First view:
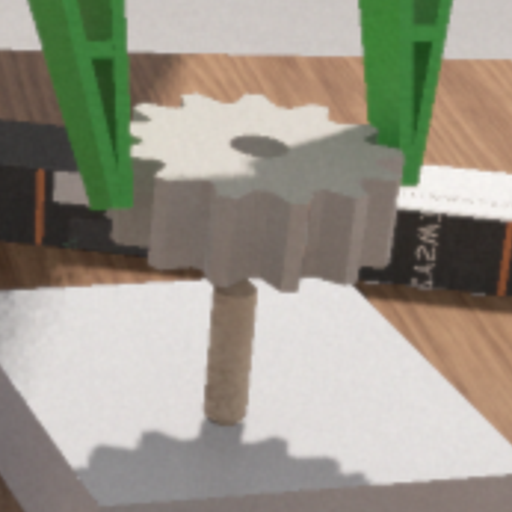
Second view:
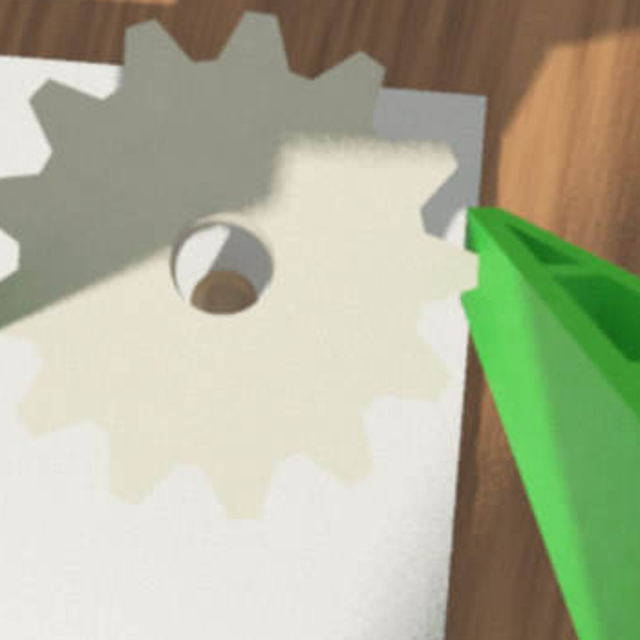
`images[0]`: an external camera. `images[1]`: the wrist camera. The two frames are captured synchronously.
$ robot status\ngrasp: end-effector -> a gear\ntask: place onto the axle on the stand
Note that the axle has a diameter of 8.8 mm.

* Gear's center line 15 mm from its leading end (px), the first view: [258, 154]

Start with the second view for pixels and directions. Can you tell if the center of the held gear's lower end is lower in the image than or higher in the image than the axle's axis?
Higher

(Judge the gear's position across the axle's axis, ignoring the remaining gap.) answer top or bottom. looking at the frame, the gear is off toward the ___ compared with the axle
top

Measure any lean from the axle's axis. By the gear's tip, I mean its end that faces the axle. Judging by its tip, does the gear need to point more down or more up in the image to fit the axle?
up

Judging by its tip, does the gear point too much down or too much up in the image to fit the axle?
down
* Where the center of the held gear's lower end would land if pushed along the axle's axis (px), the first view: [244, 287]
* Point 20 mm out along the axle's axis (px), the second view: [223, 306]
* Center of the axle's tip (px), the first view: [236, 280]

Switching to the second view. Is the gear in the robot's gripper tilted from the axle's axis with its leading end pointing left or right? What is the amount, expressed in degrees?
Right, 0.4°
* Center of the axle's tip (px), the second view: [223, 303]
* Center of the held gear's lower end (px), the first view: [249, 232]
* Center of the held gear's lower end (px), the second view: [223, 271]
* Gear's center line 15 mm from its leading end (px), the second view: [222, 263]
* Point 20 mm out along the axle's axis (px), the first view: [244, 177]
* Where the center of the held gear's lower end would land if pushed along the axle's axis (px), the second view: [223, 272]

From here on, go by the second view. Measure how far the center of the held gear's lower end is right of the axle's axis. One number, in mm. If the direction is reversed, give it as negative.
0.0

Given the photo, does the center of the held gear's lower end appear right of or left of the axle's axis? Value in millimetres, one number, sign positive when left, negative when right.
0.0

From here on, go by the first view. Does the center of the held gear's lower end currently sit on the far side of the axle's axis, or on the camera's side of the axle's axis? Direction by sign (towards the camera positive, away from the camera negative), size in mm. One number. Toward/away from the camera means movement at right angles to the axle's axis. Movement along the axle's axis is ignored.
+3.6

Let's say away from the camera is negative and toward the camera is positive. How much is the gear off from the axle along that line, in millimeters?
+3.6 mm
